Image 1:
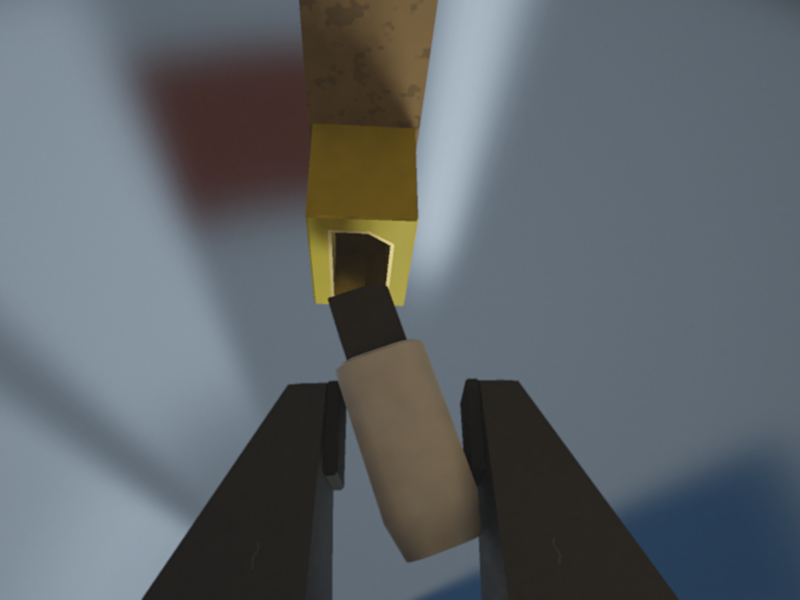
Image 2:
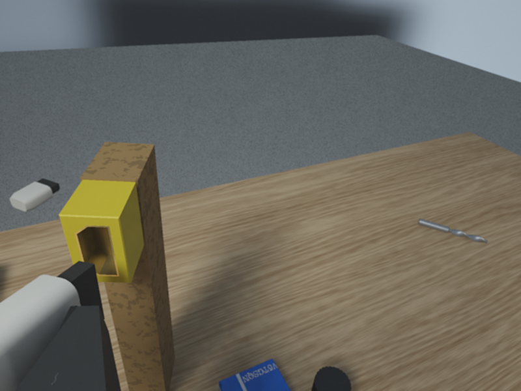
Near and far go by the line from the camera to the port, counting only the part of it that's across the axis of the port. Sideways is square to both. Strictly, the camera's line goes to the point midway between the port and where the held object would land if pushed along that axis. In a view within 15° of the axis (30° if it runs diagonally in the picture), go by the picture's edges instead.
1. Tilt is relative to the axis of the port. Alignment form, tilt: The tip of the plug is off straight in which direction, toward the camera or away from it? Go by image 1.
The tip is off straight by 11° toward the camera.

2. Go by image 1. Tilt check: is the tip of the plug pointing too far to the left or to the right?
left

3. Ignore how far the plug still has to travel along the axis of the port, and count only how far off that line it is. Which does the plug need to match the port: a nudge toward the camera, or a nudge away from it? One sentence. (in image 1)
It needs a nudge away from the camera.

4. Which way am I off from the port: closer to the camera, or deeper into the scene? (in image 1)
Closer to the camera.

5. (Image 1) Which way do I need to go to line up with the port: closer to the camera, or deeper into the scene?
Deeper into the scene.
